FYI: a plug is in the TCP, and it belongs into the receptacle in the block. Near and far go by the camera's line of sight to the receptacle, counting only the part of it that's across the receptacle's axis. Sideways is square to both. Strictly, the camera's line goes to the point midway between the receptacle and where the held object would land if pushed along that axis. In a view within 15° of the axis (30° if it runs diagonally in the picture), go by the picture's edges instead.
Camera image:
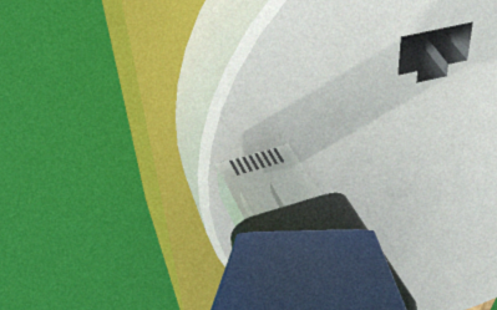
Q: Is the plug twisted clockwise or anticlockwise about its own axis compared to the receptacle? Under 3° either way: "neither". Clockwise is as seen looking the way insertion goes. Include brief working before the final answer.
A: Across its tip, its midline runs from (216, 179) to (288, 158)
Matched to the receptacle, that would run from (216, 179) to (288, 158)
So it's rolled about 0°
Answer: neither
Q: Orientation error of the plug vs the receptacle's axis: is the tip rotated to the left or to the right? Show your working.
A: Tip at (253, 169)
10 mm back along its center line: (276, 210)
If it were straight, that would be at (272, 212)
The difference has a component of 4.1 px to the right
At about 6.82 px/mm, that's 4.1 / 6.82 = 0.6 mm
Its back end leans asin(0.6 / 10) = 3° that way, so its tip points to the left
Answer: left
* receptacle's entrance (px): (435, 48)
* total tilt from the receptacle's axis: 4°
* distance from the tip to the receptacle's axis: 33.1 mm
